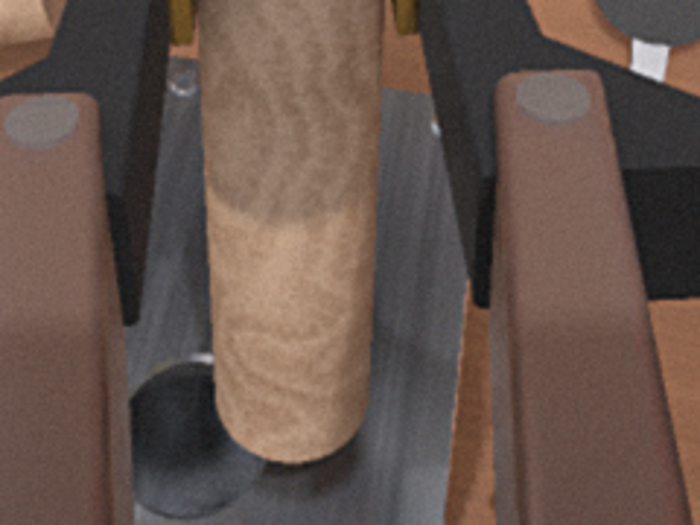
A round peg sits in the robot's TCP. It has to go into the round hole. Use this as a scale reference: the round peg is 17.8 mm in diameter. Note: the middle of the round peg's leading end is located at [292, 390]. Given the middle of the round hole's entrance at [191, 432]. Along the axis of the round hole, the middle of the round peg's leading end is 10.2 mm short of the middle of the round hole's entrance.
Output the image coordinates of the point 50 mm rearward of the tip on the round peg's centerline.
[291, 50]
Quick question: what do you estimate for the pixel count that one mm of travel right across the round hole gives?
8.3
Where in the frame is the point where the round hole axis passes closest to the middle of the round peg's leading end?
[185, 393]
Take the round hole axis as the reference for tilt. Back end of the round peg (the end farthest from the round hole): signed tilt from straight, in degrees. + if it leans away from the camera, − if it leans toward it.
11°
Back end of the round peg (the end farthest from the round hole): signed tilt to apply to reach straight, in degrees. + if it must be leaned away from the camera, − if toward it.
-11°
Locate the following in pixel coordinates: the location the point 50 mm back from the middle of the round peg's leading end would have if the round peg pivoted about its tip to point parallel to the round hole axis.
[283, 131]
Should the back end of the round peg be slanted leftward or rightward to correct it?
It should be slanted leftward.
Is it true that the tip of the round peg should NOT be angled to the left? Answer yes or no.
yes
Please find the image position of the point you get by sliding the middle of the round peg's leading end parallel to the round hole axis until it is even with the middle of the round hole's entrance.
[293, 429]
